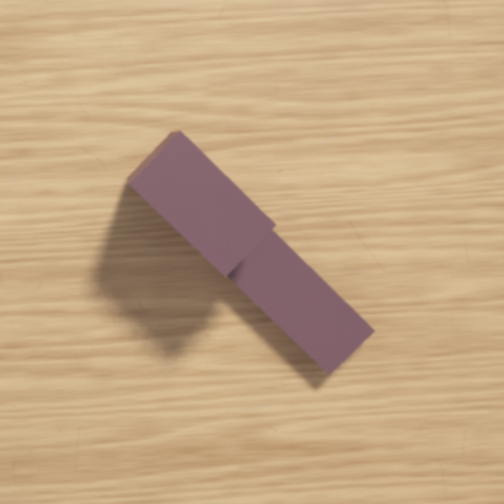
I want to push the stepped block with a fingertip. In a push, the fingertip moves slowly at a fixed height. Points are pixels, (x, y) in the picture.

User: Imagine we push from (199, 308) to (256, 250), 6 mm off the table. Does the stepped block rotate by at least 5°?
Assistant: Yes.
